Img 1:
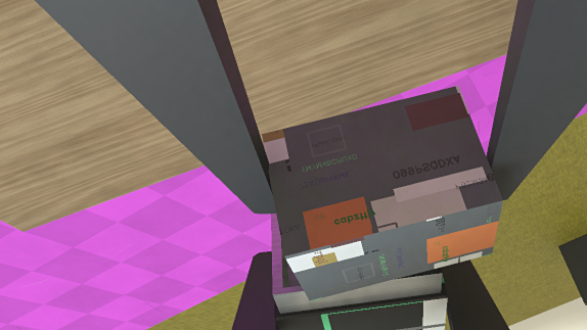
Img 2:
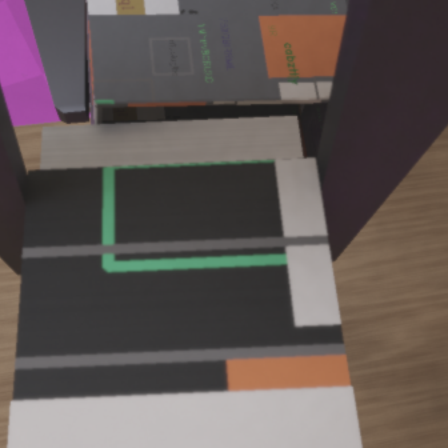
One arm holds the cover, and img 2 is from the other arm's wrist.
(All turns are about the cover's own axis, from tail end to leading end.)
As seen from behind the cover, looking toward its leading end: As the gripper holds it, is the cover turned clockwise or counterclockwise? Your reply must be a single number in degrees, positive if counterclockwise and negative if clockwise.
11
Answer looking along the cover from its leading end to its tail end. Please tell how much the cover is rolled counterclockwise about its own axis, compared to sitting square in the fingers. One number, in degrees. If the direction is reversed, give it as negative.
-11
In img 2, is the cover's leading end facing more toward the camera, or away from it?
toward
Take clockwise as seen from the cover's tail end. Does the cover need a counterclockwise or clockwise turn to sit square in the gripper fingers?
clockwise
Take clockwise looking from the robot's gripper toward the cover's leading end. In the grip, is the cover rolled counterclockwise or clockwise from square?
counterclockwise
